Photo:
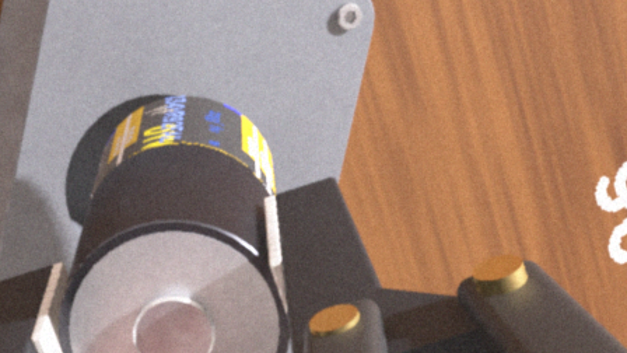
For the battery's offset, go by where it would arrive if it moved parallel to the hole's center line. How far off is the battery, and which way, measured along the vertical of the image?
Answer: 5 mm toward the top
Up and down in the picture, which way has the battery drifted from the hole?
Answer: Up
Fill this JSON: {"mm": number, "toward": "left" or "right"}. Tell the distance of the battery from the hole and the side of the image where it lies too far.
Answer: {"mm": 1, "toward": "right"}
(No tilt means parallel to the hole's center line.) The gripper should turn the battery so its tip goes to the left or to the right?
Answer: So the tip goes to the left.
